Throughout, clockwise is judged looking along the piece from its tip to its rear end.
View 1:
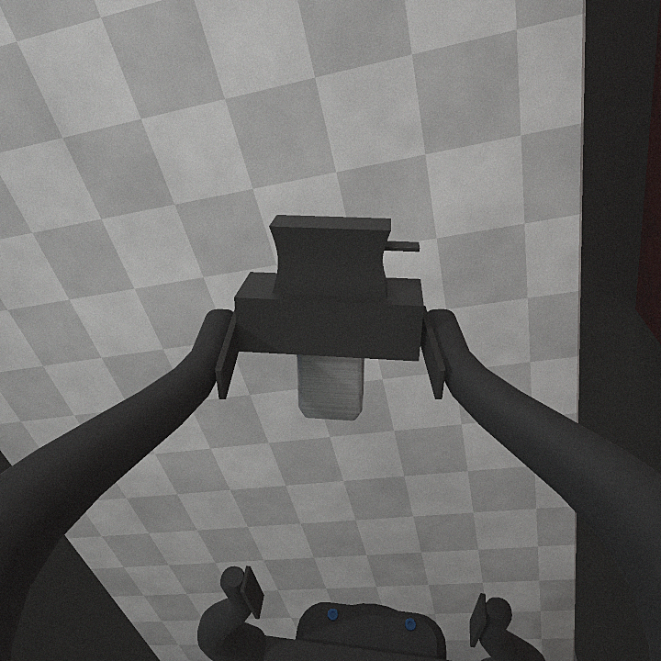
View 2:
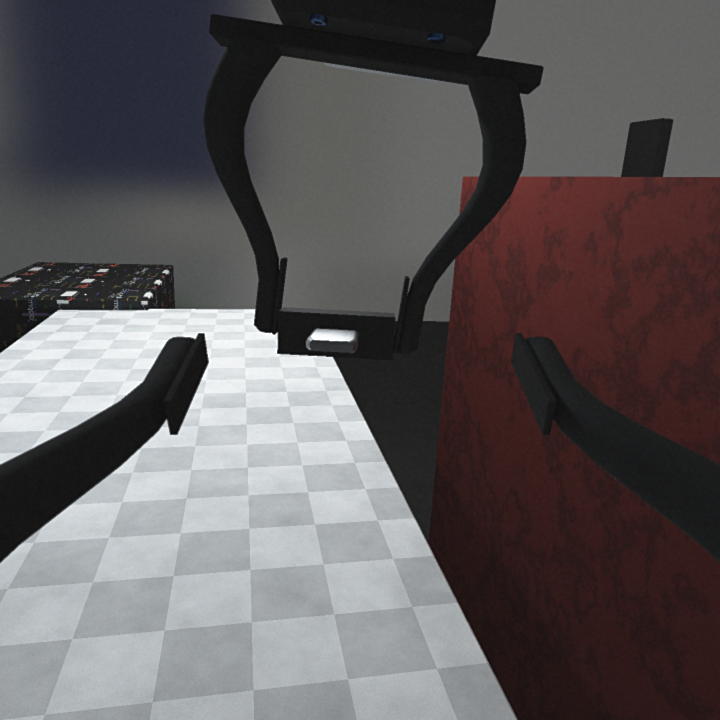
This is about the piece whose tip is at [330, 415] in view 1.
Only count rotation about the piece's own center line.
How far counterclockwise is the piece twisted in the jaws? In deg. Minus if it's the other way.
6
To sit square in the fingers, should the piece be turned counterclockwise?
no
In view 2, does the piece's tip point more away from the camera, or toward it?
toward
